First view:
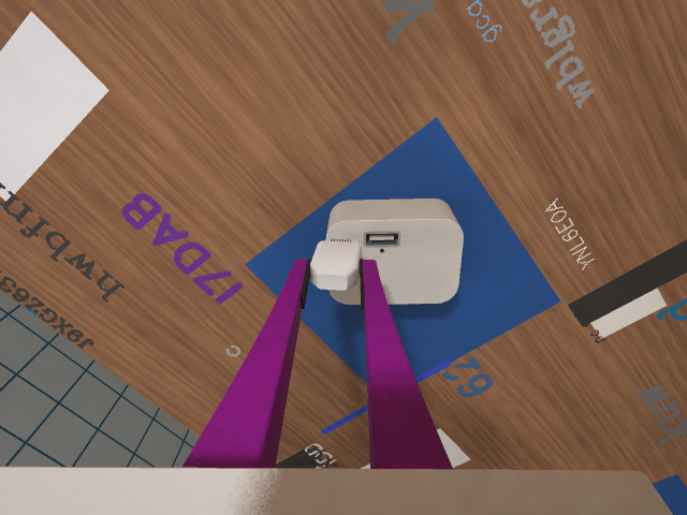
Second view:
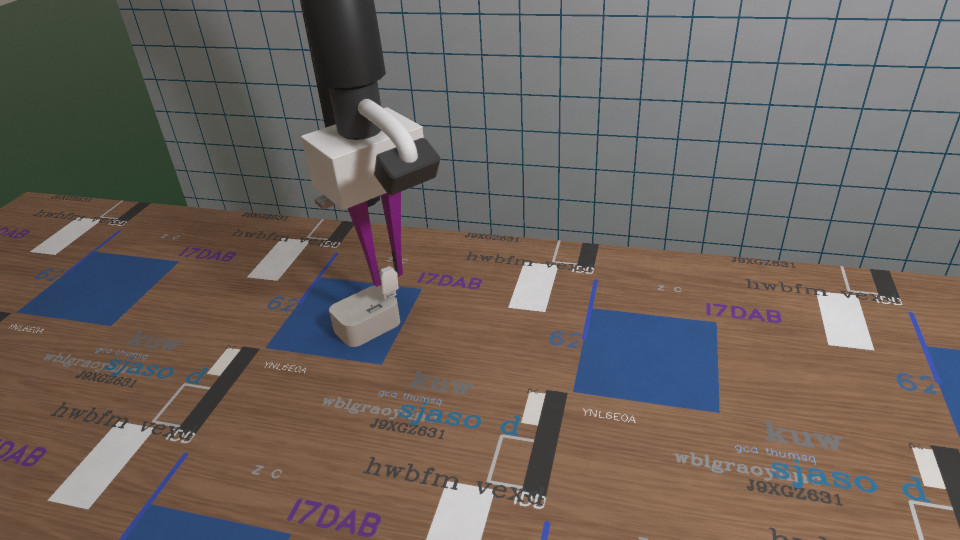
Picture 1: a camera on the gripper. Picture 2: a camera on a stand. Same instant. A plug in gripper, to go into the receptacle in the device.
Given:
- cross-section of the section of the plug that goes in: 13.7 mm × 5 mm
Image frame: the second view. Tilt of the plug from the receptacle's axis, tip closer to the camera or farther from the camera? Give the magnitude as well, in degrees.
2° closer

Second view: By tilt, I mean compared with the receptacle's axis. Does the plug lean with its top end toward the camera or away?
away

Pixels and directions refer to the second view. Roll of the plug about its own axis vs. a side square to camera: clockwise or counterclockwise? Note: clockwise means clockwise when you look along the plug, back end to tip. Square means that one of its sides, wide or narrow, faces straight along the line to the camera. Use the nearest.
Counterclockwise

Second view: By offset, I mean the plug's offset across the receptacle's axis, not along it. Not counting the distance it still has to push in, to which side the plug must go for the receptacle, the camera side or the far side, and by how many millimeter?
To the camera side, 6.9 mm.

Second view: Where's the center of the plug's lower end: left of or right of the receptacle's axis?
Right

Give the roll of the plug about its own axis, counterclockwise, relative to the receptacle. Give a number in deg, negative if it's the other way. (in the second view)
-2

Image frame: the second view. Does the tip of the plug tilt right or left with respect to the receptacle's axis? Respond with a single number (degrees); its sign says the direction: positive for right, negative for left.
-4

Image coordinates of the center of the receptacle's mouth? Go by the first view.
[382, 239]

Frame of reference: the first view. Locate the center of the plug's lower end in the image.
[341, 243]

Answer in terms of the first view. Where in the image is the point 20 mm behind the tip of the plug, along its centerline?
[336, 266]

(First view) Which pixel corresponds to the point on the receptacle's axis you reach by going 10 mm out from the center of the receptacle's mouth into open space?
[383, 249]

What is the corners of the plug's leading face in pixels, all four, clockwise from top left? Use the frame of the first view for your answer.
[326, 238], [357, 239], [357, 249], [326, 248]

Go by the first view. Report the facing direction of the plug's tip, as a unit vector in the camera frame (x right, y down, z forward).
[0.10, -0.47, 0.88]

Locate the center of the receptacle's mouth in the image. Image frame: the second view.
[374, 308]

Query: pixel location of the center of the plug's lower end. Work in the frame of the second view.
[389, 296]

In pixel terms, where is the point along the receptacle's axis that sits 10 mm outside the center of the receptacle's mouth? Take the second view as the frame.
[373, 300]

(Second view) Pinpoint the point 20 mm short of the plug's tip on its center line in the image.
[387, 279]

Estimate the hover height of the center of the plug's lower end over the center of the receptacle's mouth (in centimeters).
0.63

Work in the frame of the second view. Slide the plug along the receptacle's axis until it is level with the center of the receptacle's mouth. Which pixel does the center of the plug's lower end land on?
[390, 301]

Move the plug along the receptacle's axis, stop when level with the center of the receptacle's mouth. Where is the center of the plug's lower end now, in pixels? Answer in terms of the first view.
[342, 237]

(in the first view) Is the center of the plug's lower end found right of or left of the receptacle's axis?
Left
